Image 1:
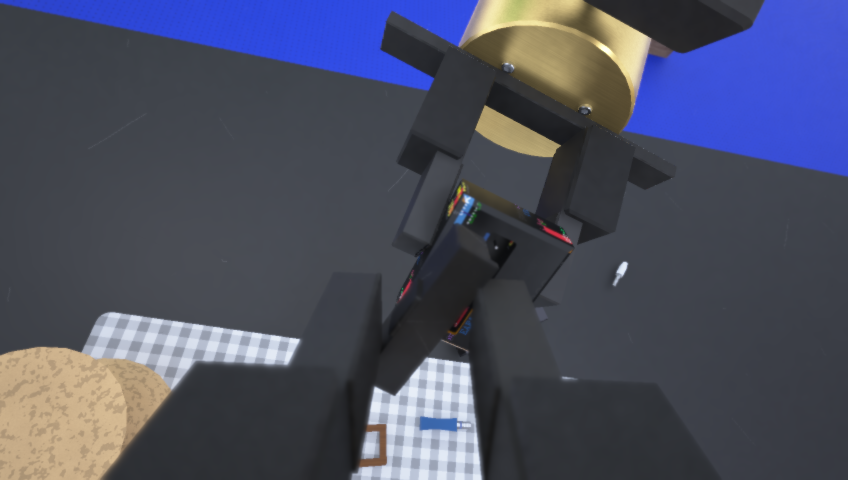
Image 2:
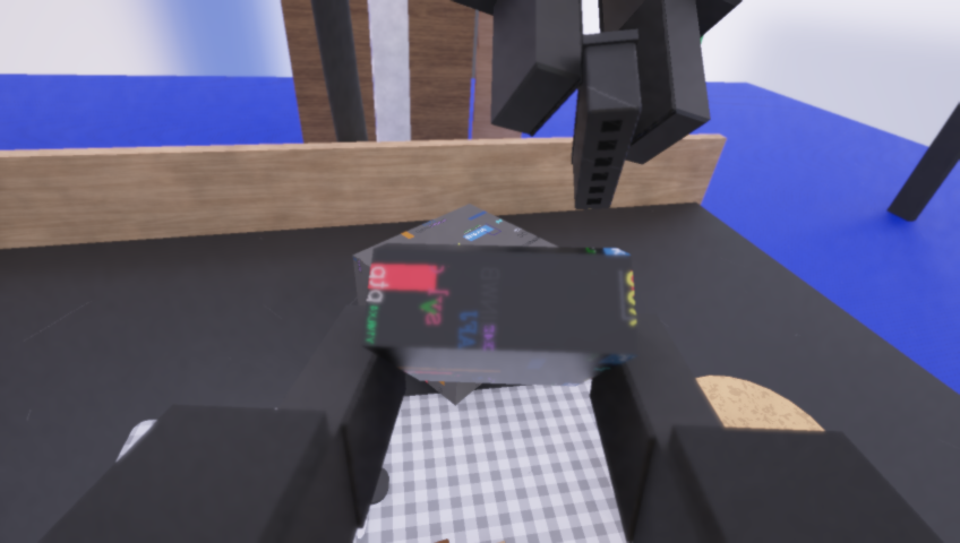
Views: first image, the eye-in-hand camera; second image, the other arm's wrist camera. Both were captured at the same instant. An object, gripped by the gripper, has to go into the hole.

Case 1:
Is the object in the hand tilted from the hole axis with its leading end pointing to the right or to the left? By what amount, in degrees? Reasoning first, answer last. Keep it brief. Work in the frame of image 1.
Leading end at (426, 291)
10 mm back along its center line: (425, 315)
If it were straight, that would be at (423, 316)
The difference has a component of 1.7 px to the right
At about 4.45 px/mm, that's 1.7 / 4.45 = 0.4 mm
Its back end leans asin(0.4 / 10) = 2° that way, so its leading end points to the left
So: left, 2°
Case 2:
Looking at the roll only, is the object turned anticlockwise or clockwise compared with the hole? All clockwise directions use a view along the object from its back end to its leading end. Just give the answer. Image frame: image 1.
clockwise
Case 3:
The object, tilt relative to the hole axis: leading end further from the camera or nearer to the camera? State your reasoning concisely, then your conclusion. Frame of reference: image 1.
If it were straight, the object would be seen about 34° from end-on
It's seen about 32° from end-on
Its back end leans 34 - 32 = 2° nearer to the camera, so its leading end points further from the camera
So: further
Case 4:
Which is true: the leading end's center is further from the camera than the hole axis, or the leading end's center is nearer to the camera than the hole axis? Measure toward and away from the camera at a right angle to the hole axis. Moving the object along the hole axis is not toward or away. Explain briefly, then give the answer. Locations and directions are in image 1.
Image 1: leading end at (426, 291), hole at (472, 287)
Image 2: leading end at (601, 169), hole at (508, 291)
Let g be the gap along the axis, d the offset away from image 1's camera, and s the offset to the right in image 1
s ≈ -12.8 mm
In image 1 it looks 0.2 mm out along the axis: 0.55 g + 0.83 d + 0.08 s = 0.2
In image 2 it looks 25.0 mm out along the axis: 0.96 g - 0.25 d + 0.14 s = 25.0
Solving: g = 24.1 mm, d = -14.5 mm
So: nearer
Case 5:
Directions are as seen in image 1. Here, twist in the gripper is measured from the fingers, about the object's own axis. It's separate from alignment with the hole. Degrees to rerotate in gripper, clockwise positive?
-30°
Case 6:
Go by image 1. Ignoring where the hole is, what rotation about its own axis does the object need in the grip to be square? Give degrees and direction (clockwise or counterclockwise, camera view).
30° counterclockwise
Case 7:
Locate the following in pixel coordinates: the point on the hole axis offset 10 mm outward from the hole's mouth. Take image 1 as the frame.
(473, 306)
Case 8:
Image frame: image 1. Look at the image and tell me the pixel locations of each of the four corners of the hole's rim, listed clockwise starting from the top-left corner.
(491, 231), (517, 243), (455, 335), (432, 325)
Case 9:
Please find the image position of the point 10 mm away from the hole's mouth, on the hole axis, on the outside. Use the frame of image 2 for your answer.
(509, 245)
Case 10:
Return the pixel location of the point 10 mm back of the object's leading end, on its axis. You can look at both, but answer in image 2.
(598, 126)
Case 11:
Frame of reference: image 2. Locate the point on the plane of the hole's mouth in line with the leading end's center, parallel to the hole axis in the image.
(607, 283)
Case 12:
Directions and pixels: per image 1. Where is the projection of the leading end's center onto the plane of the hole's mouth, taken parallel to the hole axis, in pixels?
(430, 246)
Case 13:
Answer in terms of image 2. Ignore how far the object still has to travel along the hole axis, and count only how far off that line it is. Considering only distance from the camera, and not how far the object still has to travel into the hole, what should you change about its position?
Move it farther from the camera
